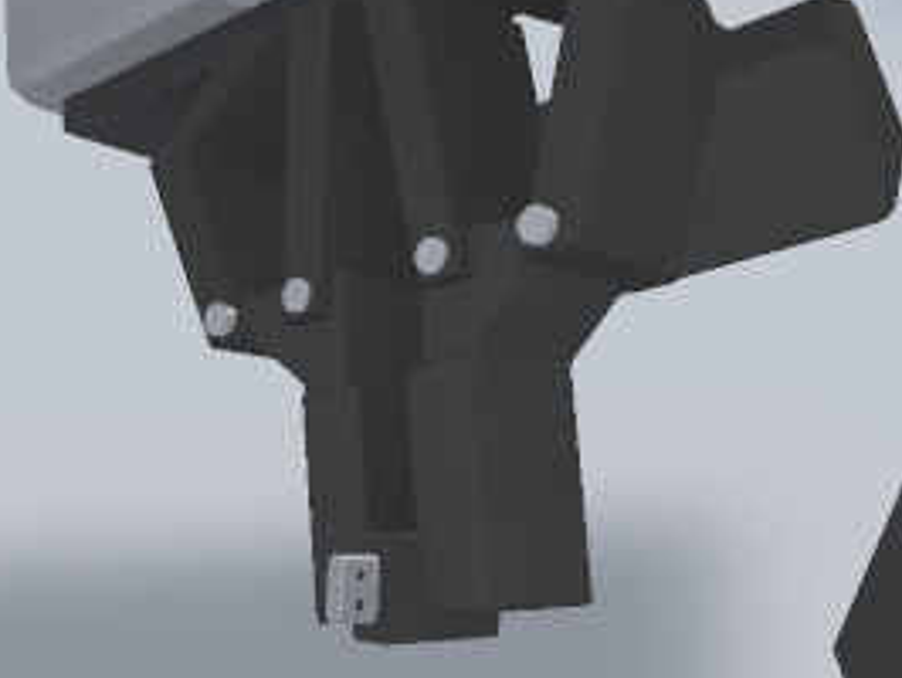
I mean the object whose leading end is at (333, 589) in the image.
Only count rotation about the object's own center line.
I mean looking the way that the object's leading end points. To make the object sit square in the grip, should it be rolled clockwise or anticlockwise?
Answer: Clockwise

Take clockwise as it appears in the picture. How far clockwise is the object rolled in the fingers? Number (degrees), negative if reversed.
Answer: 10

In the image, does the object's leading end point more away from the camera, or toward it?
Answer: Toward
